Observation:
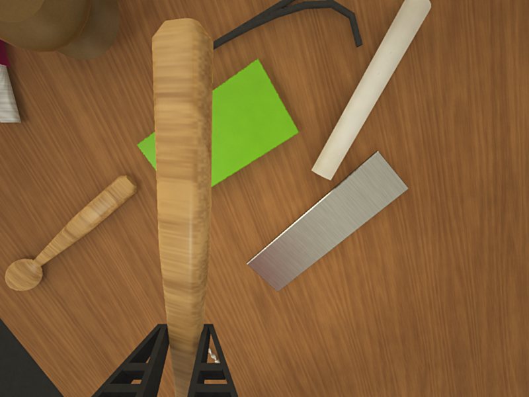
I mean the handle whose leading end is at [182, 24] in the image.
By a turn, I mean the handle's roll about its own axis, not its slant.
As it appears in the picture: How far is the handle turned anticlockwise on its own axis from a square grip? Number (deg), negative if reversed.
18.0

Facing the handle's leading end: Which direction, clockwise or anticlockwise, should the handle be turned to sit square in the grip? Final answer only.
Anticlockwise

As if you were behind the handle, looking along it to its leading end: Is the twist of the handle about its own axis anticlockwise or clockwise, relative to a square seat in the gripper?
Anticlockwise

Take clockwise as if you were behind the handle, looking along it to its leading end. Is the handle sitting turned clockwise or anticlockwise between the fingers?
Anticlockwise
